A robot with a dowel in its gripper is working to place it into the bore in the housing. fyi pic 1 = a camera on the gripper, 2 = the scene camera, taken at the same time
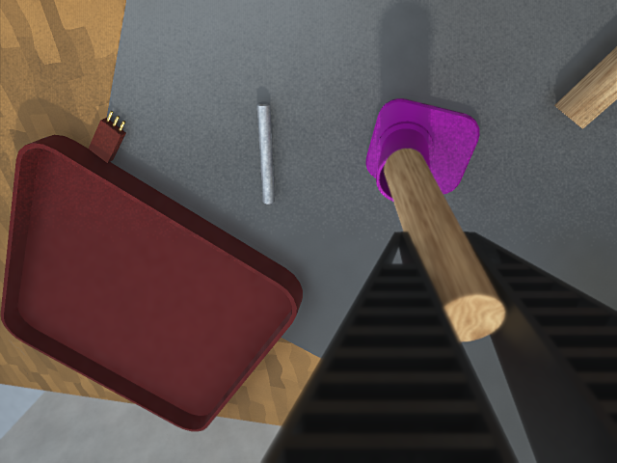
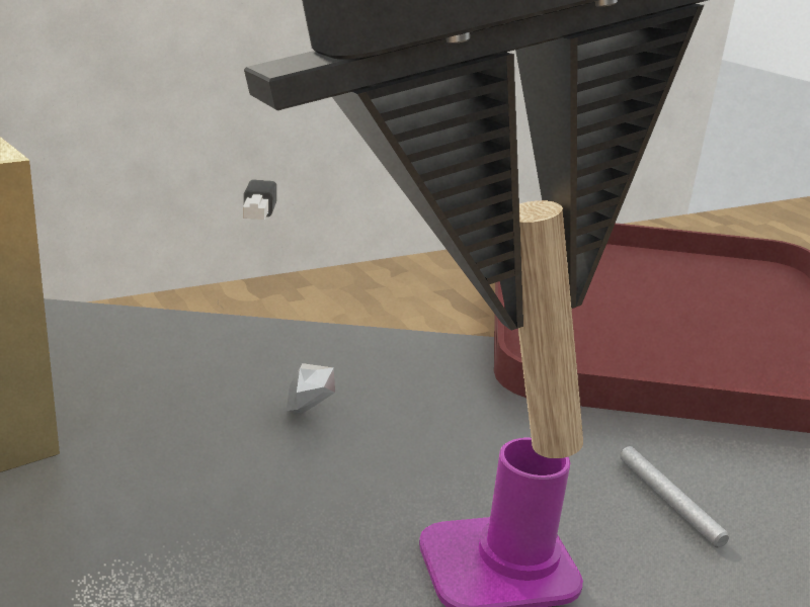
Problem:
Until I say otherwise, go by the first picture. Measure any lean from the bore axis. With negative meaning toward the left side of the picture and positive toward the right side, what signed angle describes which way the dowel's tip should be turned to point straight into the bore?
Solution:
+12°

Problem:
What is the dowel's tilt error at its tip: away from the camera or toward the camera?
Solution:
The tip is off by 6° toward the camera.

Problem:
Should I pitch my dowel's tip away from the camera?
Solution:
Yes.

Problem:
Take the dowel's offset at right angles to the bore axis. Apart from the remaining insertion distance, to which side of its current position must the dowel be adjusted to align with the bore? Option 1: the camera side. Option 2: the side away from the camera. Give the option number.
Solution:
2

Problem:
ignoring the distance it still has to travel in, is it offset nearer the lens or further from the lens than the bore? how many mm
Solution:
nearer the lens, 8 mm
